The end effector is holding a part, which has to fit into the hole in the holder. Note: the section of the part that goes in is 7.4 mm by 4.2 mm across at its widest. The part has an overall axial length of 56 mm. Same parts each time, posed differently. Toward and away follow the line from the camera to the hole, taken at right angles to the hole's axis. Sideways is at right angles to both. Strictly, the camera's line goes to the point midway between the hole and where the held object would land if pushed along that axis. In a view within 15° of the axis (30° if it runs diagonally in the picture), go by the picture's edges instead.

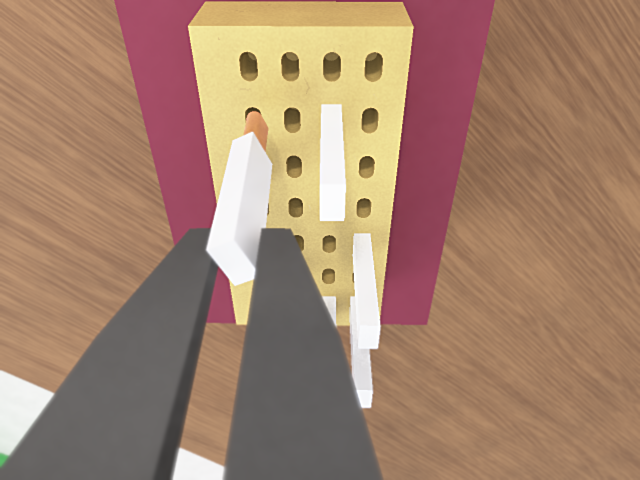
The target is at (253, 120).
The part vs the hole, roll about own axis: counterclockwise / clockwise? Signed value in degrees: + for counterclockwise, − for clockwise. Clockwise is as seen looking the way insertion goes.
+24

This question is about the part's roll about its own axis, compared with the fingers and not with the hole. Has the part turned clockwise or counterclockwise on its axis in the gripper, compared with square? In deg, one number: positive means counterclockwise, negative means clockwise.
+24

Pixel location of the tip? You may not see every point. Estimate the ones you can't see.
(257, 123)

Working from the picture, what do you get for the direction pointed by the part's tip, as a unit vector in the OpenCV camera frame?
[-0.02, -0.64, 0.77]

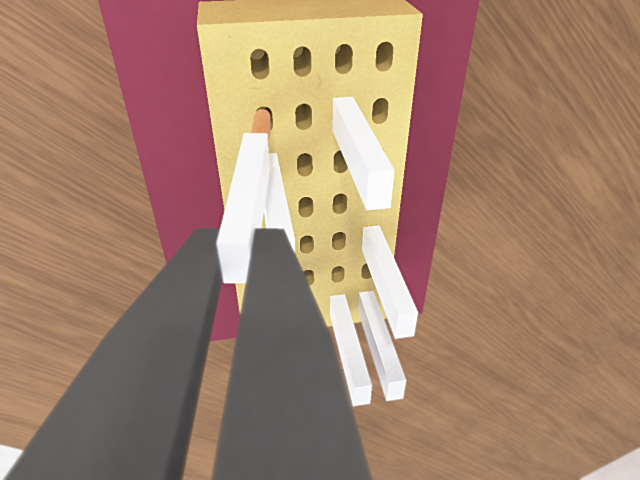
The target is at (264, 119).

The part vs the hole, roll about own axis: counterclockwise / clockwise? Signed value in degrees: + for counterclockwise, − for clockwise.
0

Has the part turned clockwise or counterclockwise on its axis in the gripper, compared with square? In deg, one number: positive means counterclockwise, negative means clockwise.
0

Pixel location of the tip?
(262, 121)

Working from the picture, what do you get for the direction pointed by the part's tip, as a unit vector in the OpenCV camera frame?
[0.00, -0.64, 0.76]

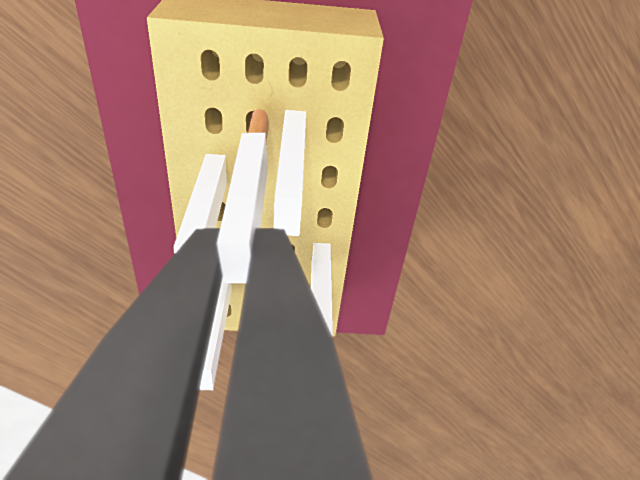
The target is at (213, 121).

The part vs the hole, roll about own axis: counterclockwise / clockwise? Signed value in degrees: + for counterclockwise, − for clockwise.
+5

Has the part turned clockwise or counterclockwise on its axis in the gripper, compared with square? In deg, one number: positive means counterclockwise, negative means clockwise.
0

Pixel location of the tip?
(260, 121)

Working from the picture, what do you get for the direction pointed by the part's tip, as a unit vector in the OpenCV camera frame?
[-0.01, -0.65, 0.76]

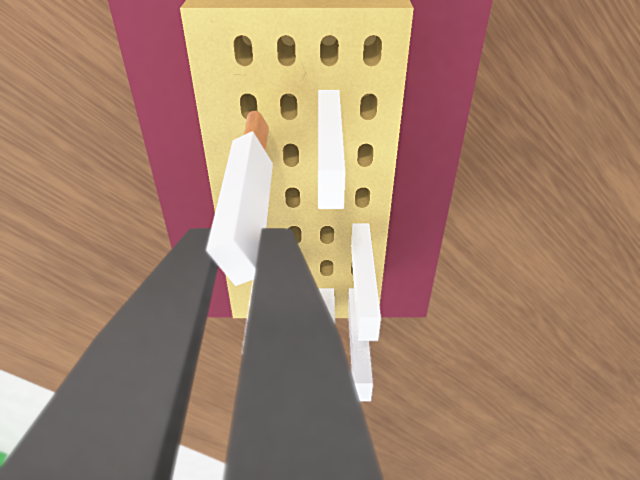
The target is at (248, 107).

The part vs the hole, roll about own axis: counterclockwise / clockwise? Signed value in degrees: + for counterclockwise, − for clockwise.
+25

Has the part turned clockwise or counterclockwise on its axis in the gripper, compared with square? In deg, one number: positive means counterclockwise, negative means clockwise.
+25

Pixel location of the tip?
(258, 122)

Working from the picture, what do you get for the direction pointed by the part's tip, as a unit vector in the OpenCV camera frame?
[-0.02, -0.64, 0.77]

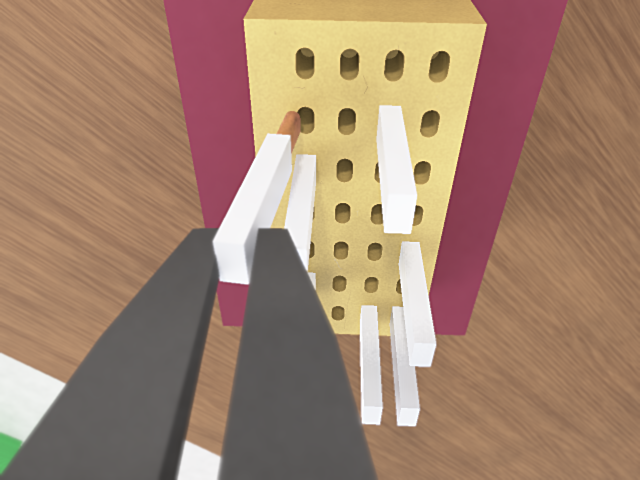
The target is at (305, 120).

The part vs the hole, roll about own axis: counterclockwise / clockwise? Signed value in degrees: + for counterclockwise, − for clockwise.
0

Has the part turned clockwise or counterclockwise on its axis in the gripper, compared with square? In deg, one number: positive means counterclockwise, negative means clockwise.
0

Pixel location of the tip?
(293, 123)

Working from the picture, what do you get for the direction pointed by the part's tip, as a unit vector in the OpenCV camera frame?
[0.16, -0.63, 0.76]

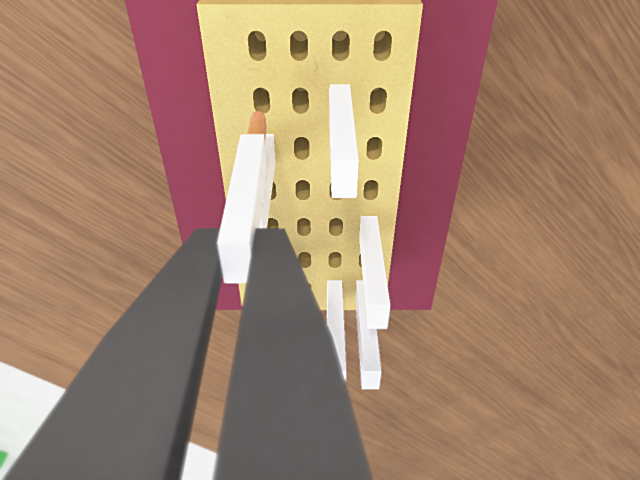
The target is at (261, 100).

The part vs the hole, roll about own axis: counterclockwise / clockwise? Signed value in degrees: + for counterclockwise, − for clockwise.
0

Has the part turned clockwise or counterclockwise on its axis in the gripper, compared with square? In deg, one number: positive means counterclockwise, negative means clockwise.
0

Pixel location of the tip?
(258, 123)

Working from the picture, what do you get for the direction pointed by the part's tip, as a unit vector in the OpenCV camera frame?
[-0.02, -0.64, 0.77]

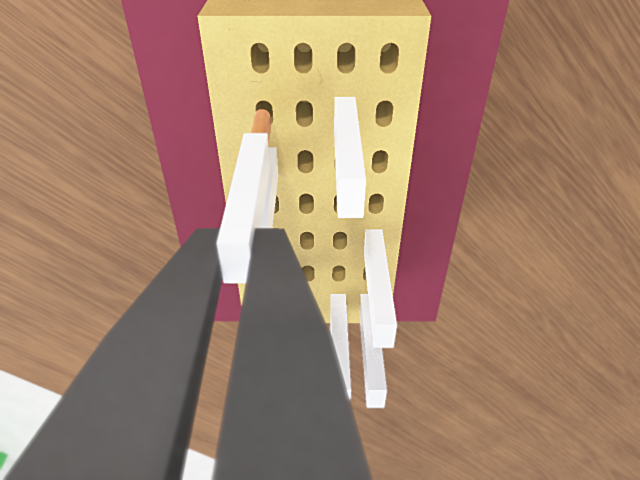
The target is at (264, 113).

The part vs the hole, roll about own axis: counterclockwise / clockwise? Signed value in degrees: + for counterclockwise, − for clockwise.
0

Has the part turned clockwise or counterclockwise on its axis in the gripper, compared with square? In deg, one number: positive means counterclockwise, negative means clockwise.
0

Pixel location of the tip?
(262, 121)

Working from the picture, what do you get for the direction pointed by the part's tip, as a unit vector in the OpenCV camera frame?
[0.00, -0.64, 0.76]
